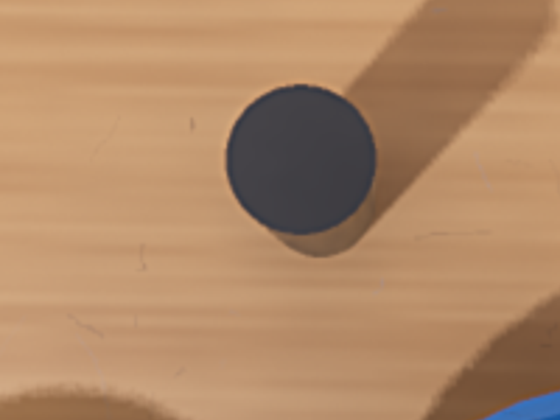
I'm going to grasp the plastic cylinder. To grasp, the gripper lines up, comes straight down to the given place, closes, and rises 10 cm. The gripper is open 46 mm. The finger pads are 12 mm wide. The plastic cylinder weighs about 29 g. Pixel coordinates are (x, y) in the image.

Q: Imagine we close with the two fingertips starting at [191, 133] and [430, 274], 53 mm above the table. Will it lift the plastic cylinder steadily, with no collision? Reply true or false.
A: true
